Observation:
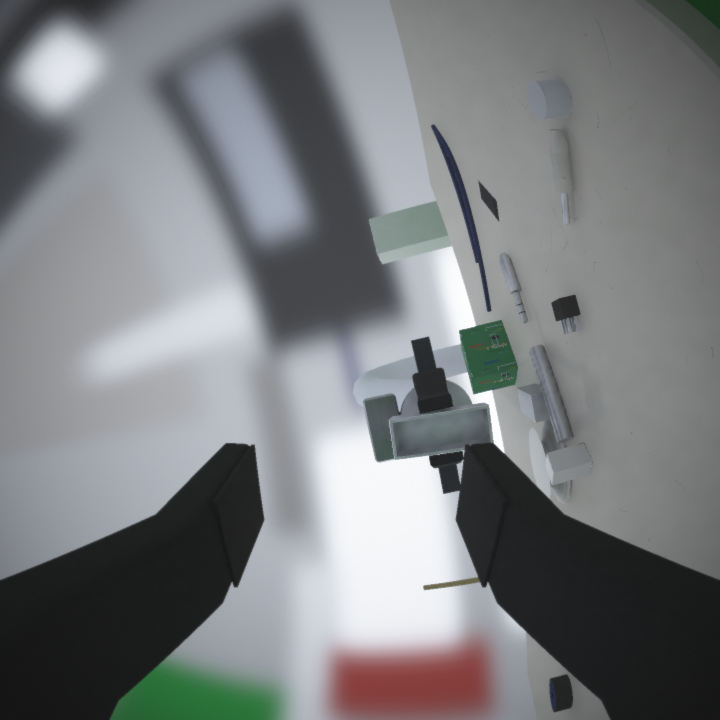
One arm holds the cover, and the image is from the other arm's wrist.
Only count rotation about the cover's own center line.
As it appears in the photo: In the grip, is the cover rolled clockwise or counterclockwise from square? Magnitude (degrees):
4° clockwise
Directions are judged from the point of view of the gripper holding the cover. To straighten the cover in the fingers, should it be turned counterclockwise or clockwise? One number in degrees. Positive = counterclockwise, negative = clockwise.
-4
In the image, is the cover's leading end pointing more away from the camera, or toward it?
Toward
